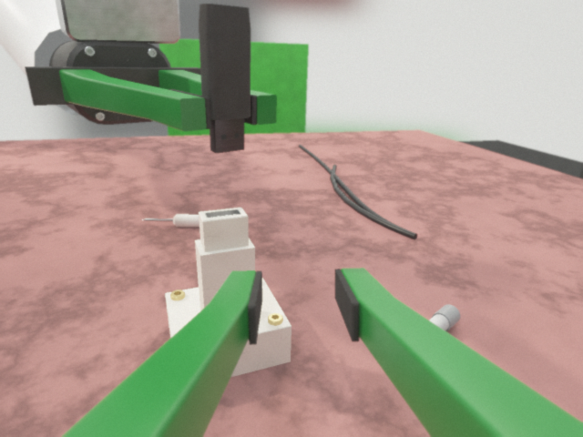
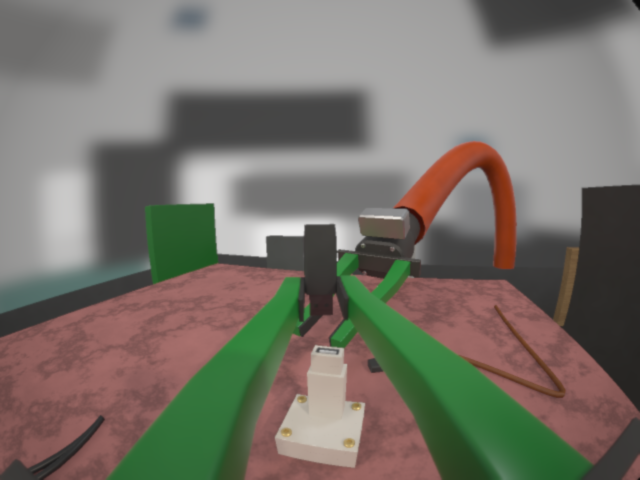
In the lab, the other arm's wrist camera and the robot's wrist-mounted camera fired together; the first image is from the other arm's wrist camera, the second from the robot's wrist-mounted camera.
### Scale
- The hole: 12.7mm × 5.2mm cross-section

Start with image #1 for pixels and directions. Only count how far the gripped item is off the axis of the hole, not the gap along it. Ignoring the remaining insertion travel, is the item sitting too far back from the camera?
Yes.
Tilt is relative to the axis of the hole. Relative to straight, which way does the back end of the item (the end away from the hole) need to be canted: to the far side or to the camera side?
Far side
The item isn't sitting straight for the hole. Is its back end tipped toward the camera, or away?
Toward
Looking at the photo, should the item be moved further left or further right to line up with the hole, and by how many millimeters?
Further left, 3 mm
